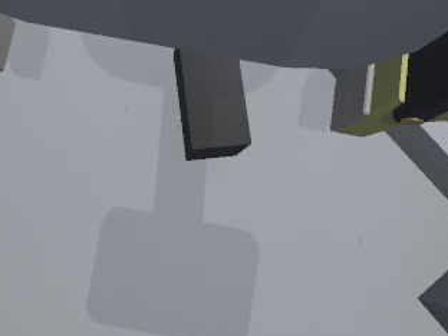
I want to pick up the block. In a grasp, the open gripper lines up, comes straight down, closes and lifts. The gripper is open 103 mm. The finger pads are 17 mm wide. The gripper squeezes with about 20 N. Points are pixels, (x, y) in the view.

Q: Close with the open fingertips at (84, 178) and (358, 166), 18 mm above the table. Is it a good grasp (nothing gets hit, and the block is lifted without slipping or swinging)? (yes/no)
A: no
